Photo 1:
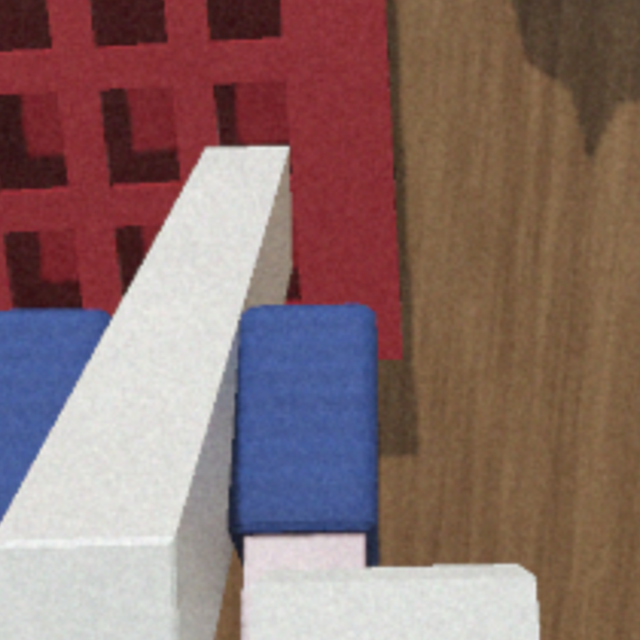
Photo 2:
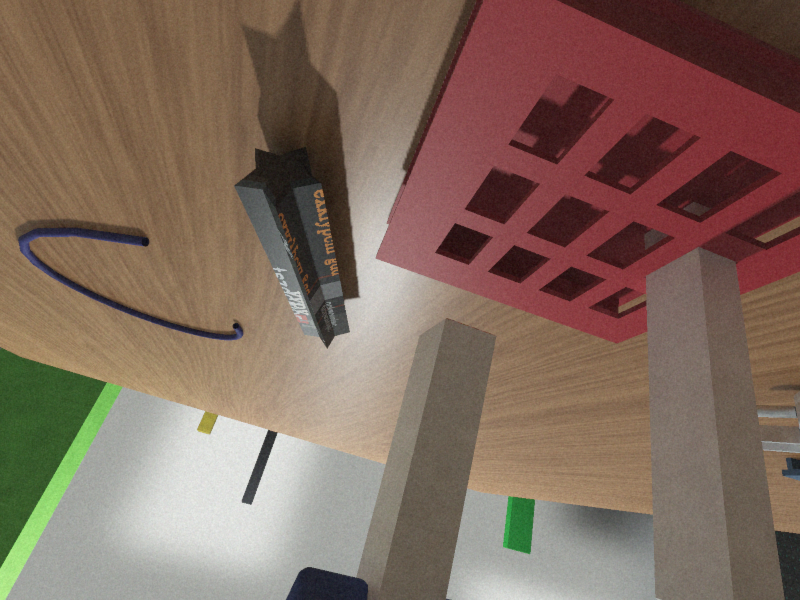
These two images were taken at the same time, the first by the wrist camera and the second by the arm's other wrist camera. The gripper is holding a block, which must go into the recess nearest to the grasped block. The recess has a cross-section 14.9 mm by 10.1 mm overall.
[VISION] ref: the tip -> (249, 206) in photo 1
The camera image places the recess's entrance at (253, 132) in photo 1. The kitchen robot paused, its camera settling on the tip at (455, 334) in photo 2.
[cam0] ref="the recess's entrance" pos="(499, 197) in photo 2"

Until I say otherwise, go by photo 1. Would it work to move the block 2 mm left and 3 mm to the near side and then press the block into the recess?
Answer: No. That move goes the wrong way. Tilt the block's rear end 5.5° to the far side, pivoting on its tip. Roll it 2.2° counterclockwise, as seen from its rear end. Shift the block 2 mm left and 3 mm to the far side. Then guide it straight in.
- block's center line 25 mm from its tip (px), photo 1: (221, 287)
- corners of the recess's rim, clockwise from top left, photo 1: (212, 84), (285, 80), (292, 180), (221, 183)
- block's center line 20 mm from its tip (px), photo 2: (429, 446)
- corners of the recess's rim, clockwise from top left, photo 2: (494, 165), (540, 183), (504, 224), (464, 209)
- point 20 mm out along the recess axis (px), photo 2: (486, 276)
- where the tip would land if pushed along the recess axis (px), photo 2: (481, 200)
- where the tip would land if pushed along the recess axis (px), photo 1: (272, 113)
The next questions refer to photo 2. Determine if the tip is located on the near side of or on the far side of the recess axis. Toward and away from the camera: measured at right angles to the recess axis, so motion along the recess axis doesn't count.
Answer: far side
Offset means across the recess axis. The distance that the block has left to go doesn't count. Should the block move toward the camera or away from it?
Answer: toward
